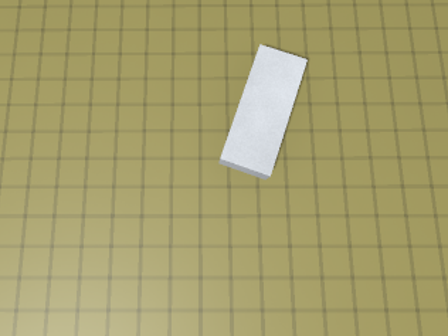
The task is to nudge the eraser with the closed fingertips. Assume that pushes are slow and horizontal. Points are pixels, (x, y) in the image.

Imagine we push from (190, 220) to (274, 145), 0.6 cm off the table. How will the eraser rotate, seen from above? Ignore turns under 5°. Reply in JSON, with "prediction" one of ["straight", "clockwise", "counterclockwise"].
{"prediction": "counterclockwise"}
